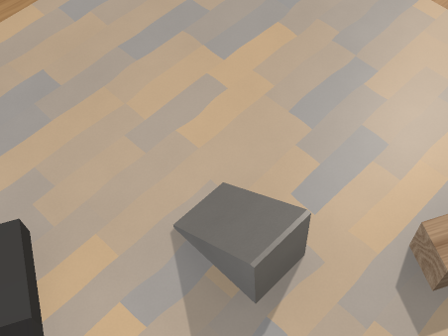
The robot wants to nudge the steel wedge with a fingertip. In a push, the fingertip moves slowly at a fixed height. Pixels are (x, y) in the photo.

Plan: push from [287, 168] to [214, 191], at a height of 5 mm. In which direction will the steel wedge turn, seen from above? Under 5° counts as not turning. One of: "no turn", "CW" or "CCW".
CCW
